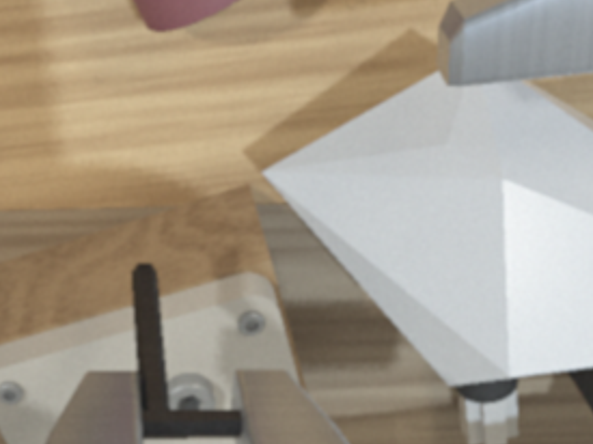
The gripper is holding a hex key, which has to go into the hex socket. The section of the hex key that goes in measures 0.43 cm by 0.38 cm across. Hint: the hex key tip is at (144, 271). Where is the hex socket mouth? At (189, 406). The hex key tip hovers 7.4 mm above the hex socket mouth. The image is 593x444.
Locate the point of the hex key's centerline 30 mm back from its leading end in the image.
(154, 404)
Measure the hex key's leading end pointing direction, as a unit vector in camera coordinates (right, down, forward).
[-0.04, -0.73, 0.68]
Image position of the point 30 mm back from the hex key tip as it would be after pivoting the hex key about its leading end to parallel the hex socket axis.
(153, 379)
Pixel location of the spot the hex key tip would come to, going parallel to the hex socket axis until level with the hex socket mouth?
(142, 249)
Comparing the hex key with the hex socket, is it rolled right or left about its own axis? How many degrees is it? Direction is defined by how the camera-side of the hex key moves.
Unclear from this view: somewhere between 2° left and 27° right. I'd look again from closer, or from another side.
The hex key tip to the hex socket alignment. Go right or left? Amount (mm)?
right, 5 mm
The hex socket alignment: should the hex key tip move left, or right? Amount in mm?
right, 5 mm
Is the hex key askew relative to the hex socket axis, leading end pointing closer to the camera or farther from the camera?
closer
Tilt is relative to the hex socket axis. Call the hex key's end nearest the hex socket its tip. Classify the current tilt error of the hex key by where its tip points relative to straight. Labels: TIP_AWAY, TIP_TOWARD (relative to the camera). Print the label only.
TIP_TOWARD
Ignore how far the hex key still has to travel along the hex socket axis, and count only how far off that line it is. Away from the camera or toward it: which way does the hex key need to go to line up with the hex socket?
away
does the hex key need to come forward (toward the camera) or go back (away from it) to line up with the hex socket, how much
back, 35 mm
